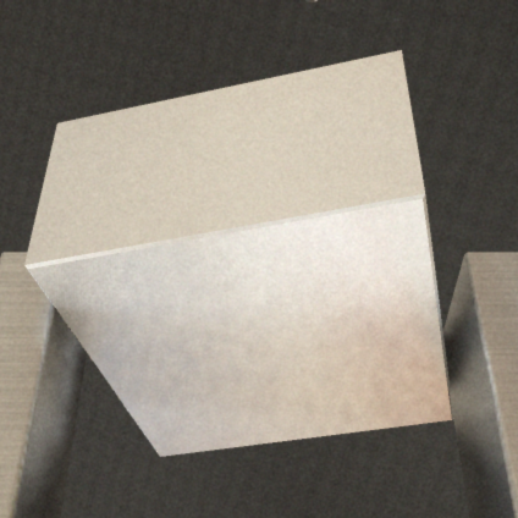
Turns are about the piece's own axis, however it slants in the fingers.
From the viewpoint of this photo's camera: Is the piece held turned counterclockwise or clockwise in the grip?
Counterclockwise

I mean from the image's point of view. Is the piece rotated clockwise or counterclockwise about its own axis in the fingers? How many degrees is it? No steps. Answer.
14° counterclockwise

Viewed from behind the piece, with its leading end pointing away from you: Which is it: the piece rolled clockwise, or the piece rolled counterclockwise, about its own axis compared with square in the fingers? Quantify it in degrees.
14° counterclockwise

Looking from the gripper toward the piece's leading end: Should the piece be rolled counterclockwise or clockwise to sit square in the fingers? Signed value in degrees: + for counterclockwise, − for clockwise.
-14
